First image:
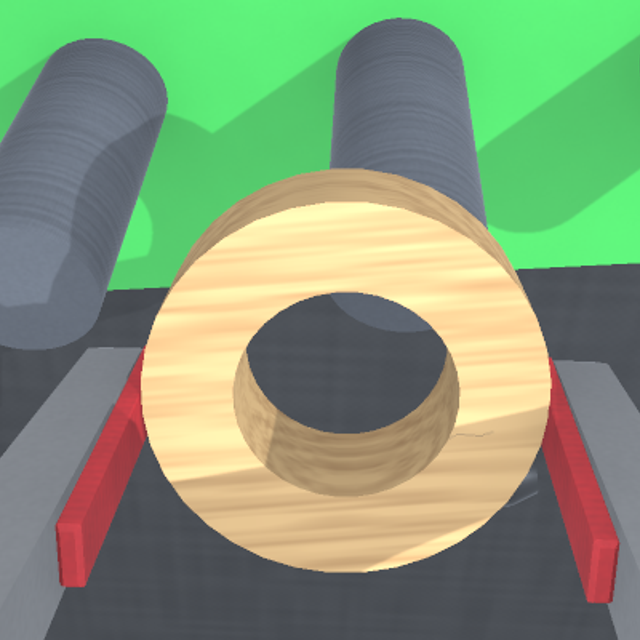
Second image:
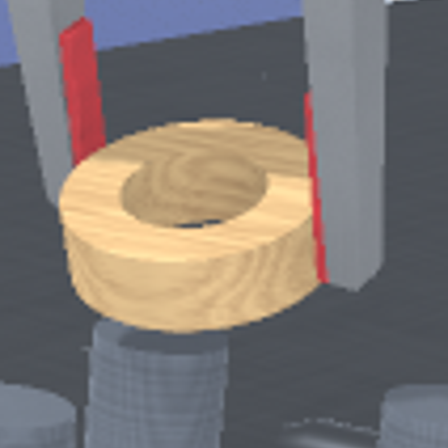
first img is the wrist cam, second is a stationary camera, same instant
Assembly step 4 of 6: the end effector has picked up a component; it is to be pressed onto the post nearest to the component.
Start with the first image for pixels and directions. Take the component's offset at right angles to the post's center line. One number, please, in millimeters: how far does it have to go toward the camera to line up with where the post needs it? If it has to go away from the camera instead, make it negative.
-2 mm
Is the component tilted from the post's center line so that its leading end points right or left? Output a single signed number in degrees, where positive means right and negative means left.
-1.6
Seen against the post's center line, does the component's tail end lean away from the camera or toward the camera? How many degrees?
toward, 20.5 degrees
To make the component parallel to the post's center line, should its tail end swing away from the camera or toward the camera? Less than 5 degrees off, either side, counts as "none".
away
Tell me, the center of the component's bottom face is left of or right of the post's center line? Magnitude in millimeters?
left, 8 mm
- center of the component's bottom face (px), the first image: [347, 343]
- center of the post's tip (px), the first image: [407, 271]
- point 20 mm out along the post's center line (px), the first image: [412, 381]
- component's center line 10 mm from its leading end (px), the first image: [346, 382]
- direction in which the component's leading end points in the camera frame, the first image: [-0.01, -0.26, 0.96]
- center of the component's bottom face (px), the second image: [203, 259]
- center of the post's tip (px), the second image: [161, 334]
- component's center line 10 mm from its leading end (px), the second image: [196, 207]
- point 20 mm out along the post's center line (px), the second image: [171, 221]
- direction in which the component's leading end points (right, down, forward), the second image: [0.06, 0.74, 0.67]
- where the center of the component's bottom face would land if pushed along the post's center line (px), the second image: [195, 347]
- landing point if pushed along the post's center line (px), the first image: [349, 261]
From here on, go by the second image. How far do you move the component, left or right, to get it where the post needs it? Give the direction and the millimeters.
6 mm left
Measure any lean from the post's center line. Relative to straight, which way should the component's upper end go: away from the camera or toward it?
Its upper end should go away from the camera.
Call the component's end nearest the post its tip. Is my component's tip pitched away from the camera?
Yes.
